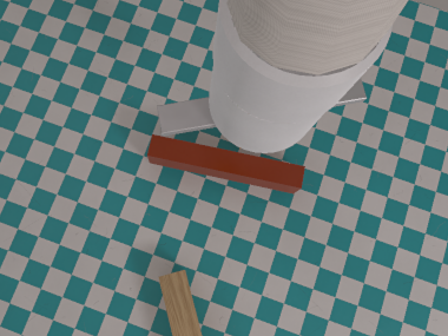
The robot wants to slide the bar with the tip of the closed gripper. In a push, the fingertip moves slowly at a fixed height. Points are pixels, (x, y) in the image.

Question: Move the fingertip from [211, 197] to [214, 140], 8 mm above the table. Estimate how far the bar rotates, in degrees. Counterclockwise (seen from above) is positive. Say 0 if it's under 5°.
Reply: -31
